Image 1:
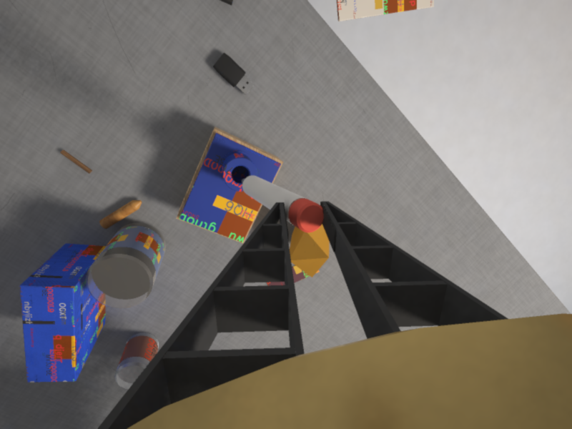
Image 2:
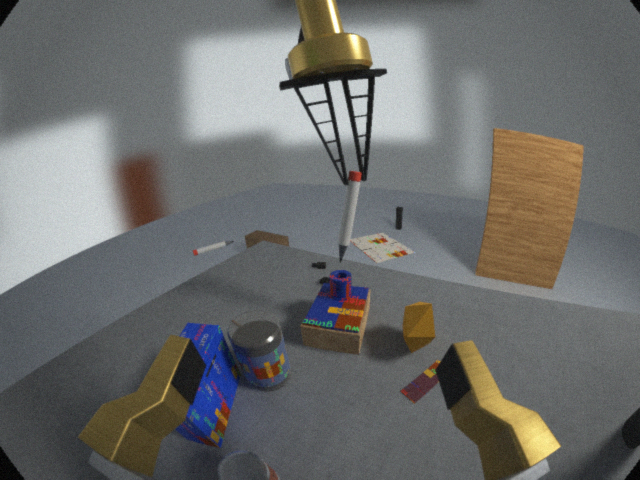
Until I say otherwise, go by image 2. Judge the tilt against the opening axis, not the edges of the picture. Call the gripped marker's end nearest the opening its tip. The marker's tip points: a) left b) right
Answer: a
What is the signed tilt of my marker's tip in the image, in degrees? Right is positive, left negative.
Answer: -11°
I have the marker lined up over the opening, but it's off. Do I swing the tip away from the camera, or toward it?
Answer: Away from the camera.
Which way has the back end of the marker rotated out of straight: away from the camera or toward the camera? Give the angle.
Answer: Away from the camera, 6°
